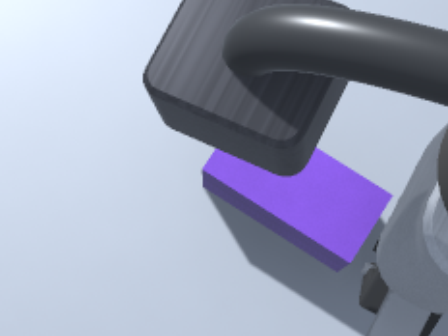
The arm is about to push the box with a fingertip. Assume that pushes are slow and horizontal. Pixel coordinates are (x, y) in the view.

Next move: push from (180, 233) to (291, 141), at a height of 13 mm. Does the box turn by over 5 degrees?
Yes.

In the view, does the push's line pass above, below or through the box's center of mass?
Above it

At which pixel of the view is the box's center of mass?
(293, 190)
